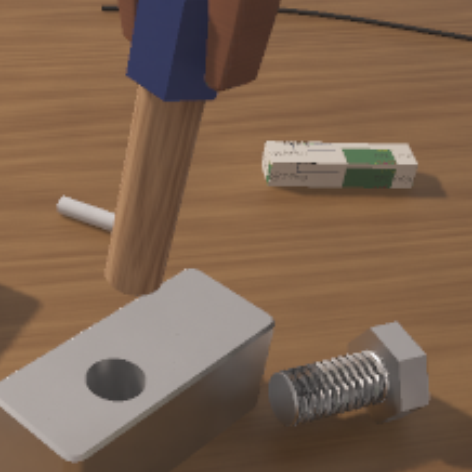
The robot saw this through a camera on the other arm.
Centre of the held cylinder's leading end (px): [133, 278]
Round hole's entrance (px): [115, 379]
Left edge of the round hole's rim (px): [85, 376]
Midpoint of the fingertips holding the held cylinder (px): [186, 61]
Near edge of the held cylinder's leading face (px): [131, 295]
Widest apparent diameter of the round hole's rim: 61 px
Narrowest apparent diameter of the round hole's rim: 43 px
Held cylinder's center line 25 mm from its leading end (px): [147, 210]
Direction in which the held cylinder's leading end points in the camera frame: [-0.13, 0.68, 0.72]
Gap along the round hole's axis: 41.0 mm
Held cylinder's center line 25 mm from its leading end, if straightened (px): [140, 205]
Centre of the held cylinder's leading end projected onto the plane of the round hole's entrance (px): [122, 381]

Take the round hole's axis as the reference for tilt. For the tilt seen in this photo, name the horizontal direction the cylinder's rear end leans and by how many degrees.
Right, 5°

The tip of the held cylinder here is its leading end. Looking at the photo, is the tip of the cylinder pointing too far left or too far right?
It's pointing too far left.

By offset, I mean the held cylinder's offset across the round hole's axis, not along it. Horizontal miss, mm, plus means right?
2.3 mm

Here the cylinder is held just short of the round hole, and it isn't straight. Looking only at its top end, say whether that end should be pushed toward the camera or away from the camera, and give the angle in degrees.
Away from the camera, 4°
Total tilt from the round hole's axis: 6°
